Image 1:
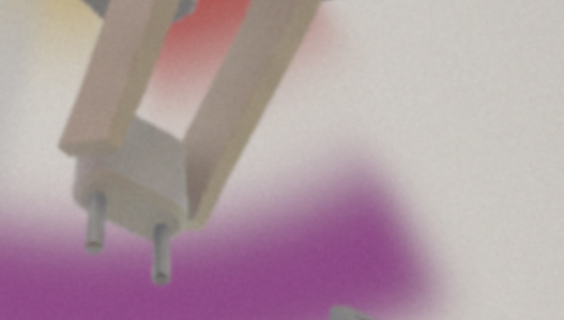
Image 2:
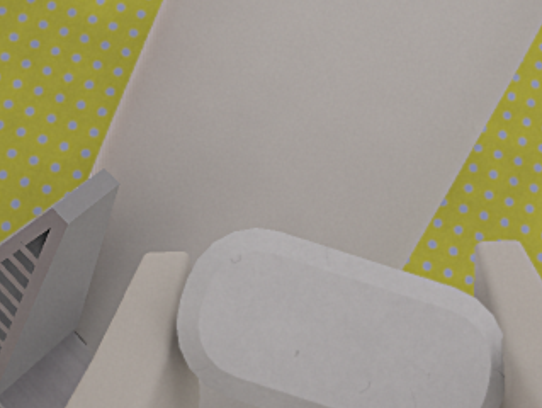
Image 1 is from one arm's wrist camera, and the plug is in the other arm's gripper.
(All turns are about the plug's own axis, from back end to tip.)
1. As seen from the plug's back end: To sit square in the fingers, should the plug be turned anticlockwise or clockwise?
anticlockwise
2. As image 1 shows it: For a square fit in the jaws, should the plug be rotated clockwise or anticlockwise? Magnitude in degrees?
clockwise, 19°
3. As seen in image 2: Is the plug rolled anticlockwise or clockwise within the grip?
clockwise
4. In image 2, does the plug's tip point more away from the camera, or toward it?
away
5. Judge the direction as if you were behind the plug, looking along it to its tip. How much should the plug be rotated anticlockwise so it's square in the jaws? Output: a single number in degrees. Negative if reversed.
19
